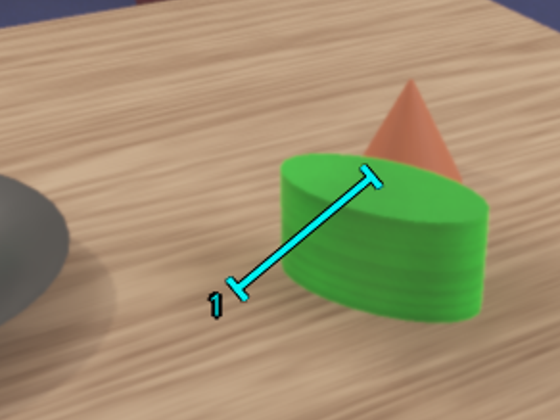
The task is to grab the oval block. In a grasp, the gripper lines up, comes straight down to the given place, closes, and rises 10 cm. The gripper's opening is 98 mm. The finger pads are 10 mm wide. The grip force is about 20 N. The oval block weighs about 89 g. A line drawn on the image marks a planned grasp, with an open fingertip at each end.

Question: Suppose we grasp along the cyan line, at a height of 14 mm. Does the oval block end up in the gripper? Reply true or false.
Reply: true
